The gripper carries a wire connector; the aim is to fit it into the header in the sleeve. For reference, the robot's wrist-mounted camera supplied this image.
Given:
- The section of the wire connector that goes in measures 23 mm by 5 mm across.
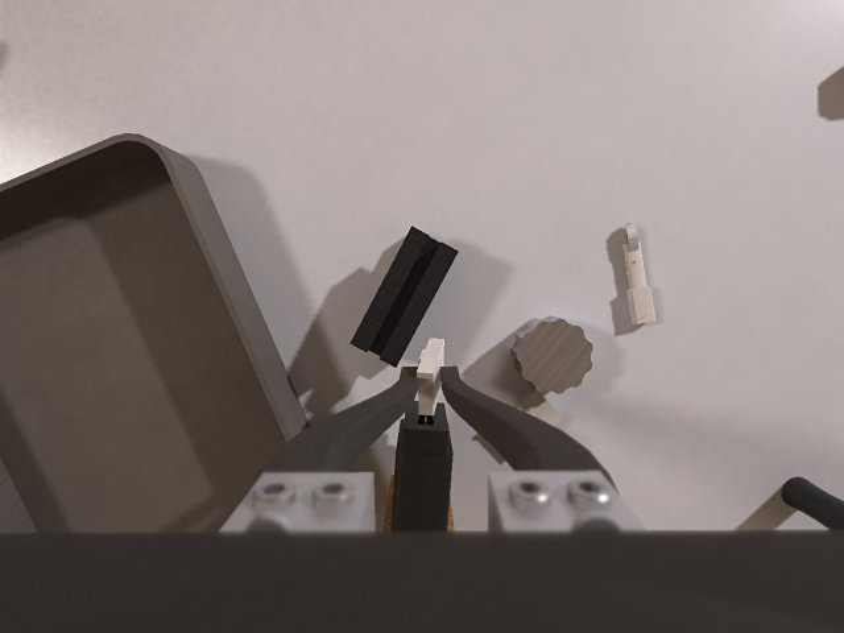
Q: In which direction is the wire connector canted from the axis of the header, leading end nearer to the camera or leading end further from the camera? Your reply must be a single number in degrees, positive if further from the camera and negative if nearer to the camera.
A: 19
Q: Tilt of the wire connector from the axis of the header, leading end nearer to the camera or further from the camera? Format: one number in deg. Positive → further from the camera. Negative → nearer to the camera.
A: 19
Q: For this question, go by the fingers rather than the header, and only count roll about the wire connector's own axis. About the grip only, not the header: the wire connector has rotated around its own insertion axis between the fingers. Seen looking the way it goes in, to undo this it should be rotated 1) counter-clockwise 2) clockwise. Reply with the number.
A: 1
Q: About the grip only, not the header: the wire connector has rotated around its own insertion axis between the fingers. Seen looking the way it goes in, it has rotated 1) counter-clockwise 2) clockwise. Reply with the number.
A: 2
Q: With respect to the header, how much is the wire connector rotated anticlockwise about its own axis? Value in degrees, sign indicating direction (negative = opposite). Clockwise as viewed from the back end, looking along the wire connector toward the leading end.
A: -10
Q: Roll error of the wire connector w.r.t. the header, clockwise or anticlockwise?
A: Clockwise
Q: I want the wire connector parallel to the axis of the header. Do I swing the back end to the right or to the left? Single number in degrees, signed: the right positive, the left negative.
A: 4
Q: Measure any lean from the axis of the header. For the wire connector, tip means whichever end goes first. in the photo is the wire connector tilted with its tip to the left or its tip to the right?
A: right
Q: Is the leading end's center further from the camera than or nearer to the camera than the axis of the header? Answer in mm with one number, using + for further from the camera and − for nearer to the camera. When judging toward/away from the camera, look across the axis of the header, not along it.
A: -2.0
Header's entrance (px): (425, 414)
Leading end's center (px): (431, 396)
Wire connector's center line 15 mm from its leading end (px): (431, 360)
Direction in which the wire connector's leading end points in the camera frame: [0.02, 0.91, 0.40]
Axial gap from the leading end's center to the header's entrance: 7.3 mm
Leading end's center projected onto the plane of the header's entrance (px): (430, 416)
